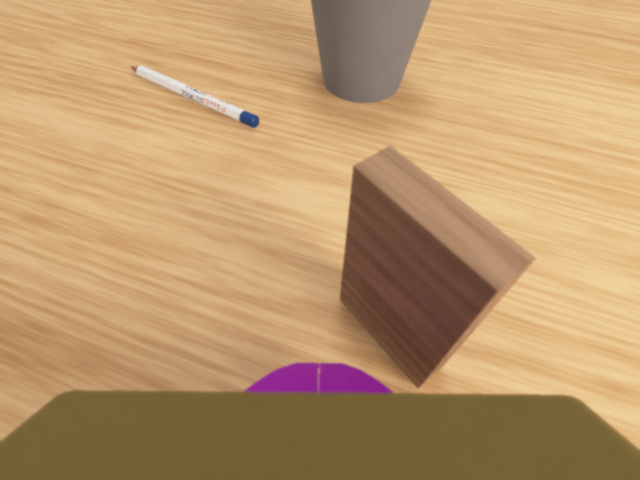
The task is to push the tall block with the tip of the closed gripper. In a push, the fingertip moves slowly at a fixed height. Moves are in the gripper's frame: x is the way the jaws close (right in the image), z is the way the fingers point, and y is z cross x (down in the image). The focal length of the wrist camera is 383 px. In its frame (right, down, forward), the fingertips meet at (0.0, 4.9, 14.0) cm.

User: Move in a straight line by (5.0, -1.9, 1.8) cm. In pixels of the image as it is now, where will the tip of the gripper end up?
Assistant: (444, 310)

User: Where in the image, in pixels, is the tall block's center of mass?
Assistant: (406, 285)

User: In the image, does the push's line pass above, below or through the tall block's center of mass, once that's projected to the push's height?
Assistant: Below it

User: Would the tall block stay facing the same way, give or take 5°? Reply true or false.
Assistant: false

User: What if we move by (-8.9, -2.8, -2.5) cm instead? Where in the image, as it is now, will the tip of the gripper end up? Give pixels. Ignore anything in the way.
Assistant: (11, 326)

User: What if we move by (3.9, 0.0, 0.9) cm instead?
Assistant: (421, 364)

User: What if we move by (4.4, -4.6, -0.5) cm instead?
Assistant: (451, 254)

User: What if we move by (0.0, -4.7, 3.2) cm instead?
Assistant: (320, 236)
